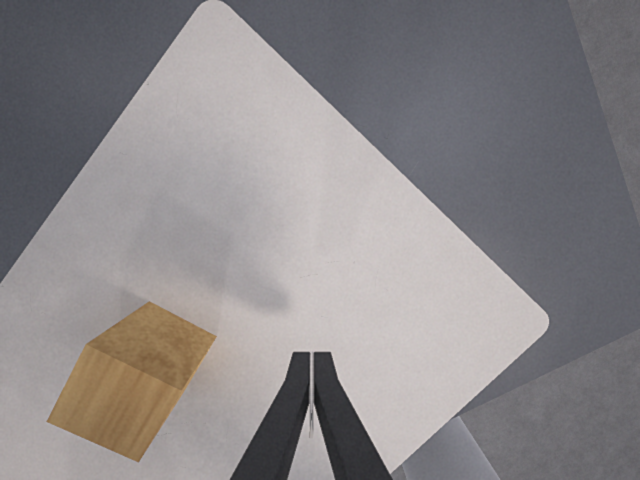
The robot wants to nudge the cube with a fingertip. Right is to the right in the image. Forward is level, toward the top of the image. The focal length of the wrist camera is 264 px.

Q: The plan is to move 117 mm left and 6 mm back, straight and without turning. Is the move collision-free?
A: No.
